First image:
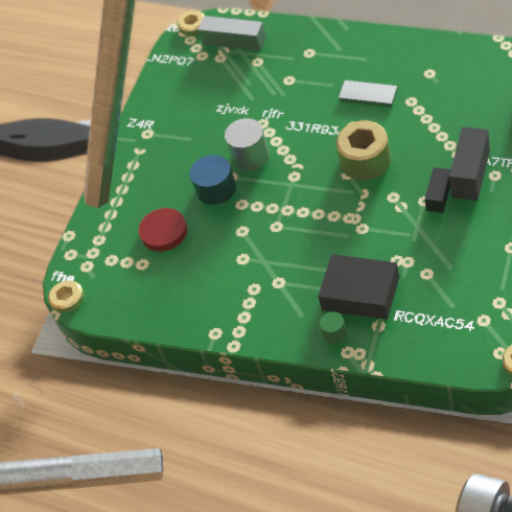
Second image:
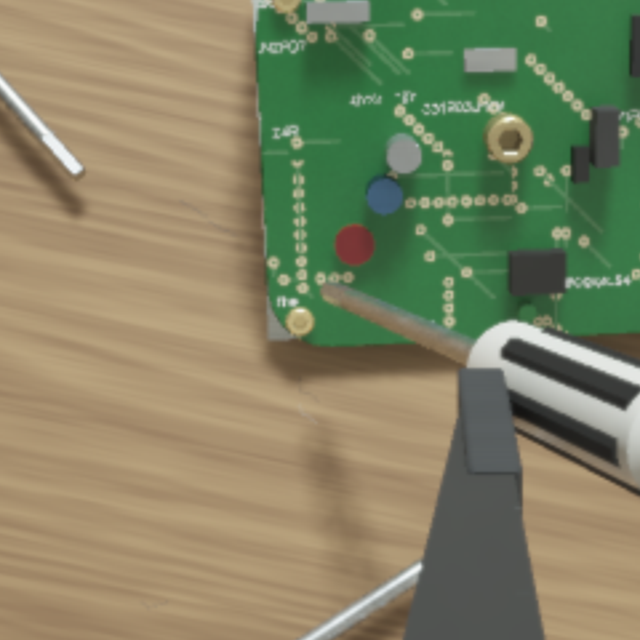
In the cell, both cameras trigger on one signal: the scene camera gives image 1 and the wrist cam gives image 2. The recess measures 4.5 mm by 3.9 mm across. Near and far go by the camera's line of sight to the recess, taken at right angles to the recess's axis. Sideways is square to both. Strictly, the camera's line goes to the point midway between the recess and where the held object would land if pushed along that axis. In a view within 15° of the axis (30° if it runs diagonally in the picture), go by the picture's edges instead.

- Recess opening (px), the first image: (361, 138)
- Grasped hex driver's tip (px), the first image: (95, 199)
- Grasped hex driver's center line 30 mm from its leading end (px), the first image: (112, 56)
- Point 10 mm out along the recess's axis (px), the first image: (352, 95)
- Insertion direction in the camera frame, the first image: [0.04, 0.61, 0.79]
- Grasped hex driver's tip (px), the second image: (328, 290)
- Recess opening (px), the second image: (510, 141)
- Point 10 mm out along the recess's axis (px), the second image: (520, 151)
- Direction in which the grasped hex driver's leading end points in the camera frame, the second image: [-0.42, -0.16, 0.90]
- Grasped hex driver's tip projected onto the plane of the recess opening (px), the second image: (327, 277)
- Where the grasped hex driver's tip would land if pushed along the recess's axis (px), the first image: (111, 231)

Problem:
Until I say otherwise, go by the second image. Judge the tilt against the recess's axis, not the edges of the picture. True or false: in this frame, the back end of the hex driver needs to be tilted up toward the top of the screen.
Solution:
False

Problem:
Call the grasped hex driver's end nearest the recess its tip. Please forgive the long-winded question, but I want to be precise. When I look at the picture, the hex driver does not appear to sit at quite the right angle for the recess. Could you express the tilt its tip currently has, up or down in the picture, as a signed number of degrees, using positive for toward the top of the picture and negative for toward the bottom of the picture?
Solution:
-5°

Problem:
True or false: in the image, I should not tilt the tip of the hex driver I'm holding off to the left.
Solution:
True

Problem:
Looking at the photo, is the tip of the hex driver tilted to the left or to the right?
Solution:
To the left.

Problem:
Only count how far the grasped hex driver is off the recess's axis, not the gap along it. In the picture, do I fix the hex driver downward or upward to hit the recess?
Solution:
Fix it upward in the picture.

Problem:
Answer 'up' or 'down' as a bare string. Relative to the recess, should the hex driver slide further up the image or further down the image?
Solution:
up

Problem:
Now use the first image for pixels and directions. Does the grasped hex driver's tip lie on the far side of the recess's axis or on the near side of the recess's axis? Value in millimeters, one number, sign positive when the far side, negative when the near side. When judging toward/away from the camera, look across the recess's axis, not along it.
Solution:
-2.8

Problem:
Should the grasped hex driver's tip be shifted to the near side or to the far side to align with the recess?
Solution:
Far side
